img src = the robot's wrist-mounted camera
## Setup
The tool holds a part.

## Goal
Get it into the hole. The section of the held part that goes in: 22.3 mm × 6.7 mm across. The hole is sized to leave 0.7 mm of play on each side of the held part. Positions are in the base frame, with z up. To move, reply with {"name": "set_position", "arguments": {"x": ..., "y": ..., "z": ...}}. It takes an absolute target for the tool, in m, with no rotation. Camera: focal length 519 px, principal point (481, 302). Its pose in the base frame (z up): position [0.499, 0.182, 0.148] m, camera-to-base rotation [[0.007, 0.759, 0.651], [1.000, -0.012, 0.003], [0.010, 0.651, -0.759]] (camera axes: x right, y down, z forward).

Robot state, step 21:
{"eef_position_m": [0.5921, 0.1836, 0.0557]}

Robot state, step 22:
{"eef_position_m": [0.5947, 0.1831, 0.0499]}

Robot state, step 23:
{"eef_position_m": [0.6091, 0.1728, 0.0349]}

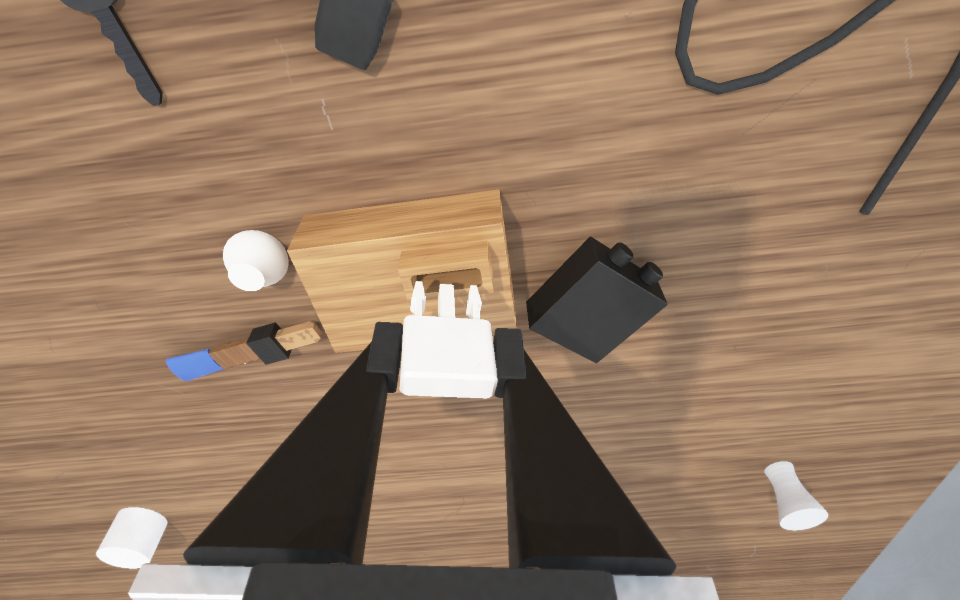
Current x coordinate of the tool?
0.6091
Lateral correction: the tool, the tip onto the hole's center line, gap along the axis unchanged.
{"name": "set_position", "arguments": {"x": 0.6092, "y": 0.1729, "z": 0.0349}}
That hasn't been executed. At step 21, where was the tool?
[0.5921, 0.1836, 0.0557]
